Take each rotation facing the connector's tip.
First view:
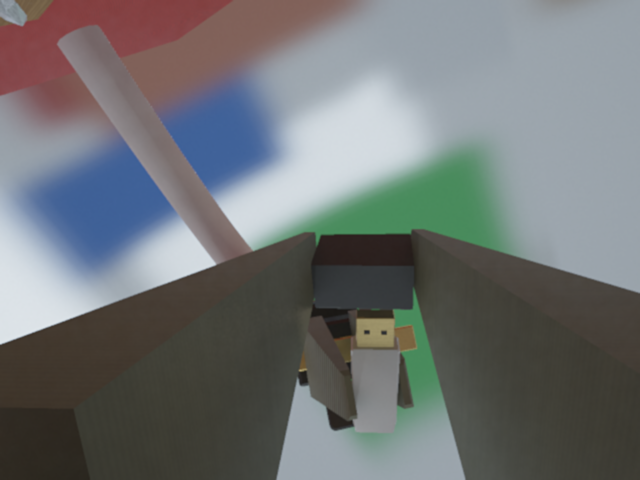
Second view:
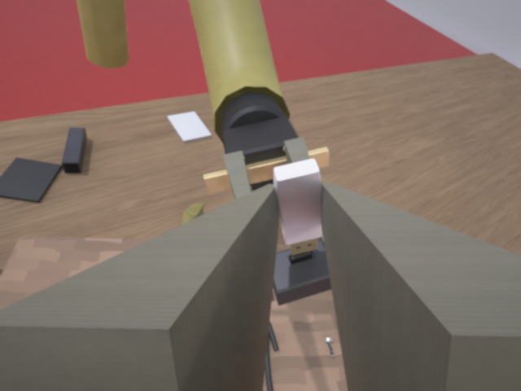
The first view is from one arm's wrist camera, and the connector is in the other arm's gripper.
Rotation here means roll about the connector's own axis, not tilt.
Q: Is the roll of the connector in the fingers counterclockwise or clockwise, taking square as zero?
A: clockwise

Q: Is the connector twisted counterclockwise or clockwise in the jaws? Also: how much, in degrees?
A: clockwise, 13°

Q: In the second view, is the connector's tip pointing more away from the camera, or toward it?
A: away
